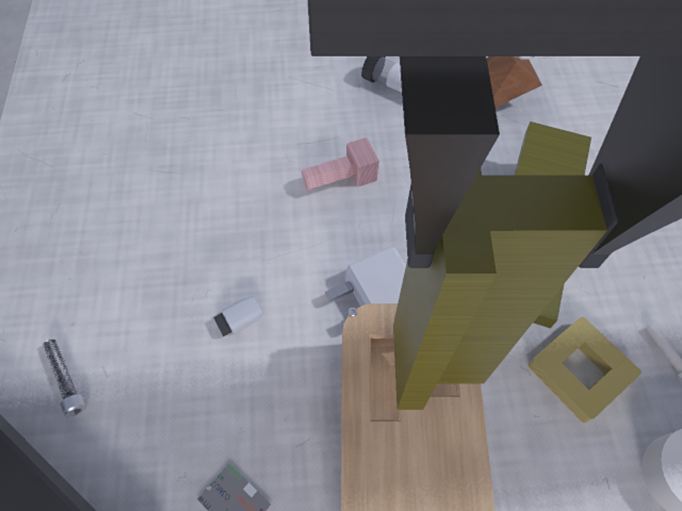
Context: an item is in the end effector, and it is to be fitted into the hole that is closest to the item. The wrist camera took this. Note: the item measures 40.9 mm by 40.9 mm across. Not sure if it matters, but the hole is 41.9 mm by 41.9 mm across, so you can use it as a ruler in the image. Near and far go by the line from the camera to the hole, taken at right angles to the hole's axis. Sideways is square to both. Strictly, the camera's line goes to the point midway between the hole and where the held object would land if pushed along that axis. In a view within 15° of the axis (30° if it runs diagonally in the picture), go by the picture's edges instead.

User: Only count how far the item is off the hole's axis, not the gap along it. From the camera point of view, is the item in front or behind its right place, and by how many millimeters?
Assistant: Behind, 5.0 mm

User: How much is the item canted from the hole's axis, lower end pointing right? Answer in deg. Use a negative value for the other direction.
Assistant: 0

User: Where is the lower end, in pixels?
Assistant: (438, 365)

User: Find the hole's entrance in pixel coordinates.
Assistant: (413, 376)

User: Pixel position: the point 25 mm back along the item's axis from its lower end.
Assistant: (447, 348)

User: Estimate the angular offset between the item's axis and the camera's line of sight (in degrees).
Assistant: 20

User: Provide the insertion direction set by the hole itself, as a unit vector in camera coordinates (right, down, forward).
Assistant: [0.00, 0.48, 0.88]

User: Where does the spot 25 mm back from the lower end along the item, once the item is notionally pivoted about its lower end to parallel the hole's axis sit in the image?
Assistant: (447, 348)

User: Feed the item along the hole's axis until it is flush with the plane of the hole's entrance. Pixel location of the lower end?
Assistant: (433, 375)

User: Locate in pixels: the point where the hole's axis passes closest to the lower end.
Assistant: (417, 367)

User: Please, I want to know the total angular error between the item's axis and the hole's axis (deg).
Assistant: 0
